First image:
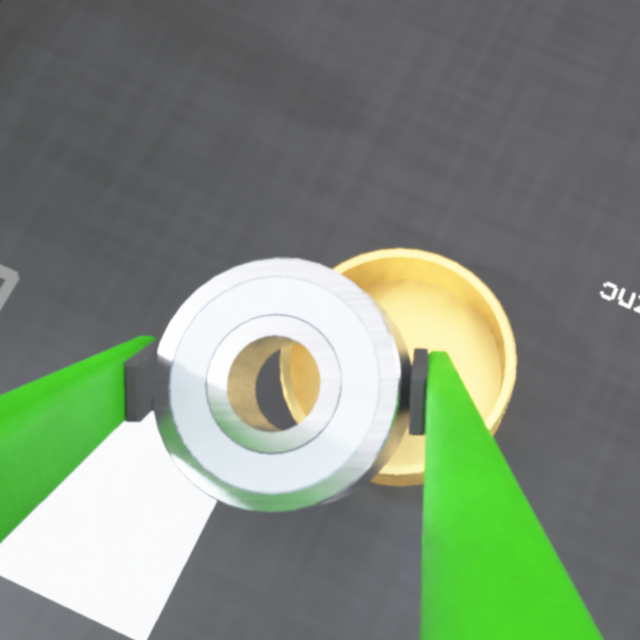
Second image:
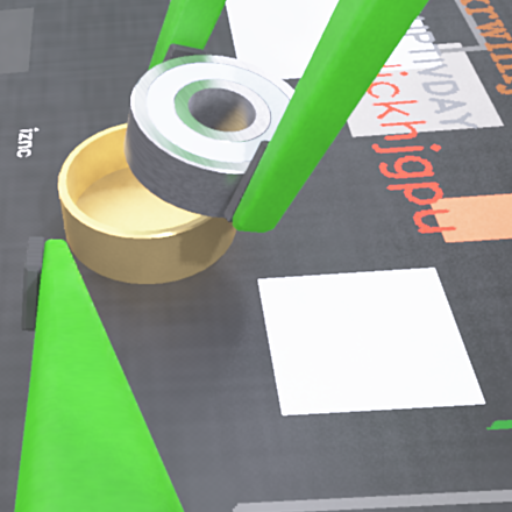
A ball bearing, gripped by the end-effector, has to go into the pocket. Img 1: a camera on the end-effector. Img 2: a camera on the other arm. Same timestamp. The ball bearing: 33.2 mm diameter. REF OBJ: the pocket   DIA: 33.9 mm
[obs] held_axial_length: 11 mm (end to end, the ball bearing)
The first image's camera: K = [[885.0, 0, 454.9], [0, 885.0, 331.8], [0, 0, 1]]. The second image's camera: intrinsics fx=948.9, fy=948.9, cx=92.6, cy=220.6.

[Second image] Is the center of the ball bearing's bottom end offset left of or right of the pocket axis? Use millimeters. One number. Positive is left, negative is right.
-12.6
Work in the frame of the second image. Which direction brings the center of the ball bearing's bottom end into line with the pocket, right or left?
left
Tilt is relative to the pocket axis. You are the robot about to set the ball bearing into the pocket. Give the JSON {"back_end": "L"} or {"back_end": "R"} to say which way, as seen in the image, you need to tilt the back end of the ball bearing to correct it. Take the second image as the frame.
{"back_end": "L"}
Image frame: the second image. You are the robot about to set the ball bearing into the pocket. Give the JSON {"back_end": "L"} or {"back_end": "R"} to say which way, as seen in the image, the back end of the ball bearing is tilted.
{"back_end": "R"}
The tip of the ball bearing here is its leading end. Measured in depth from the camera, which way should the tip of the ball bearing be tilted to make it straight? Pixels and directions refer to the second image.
Toward the camera
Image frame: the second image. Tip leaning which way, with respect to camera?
Away from the camera.
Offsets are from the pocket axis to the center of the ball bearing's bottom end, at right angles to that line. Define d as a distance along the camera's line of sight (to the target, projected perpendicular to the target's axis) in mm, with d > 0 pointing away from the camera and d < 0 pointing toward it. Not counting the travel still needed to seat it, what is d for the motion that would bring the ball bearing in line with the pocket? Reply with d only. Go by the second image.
8.9
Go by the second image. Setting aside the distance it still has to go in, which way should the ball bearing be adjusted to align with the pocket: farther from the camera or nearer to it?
Farther
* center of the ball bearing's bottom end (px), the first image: (298, 388)
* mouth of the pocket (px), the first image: (398, 357)
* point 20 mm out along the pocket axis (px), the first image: (391, 321)
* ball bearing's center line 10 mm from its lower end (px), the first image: (276, 384)
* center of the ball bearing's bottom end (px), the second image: (210, 155)
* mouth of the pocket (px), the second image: (147, 174)
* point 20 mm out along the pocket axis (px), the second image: (141, 95)
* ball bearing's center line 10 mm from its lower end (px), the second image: (220, 114)
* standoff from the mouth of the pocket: 11.6 mm
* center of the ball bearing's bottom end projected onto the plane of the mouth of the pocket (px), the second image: (210, 200)
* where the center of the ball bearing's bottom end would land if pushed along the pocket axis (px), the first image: (309, 404)
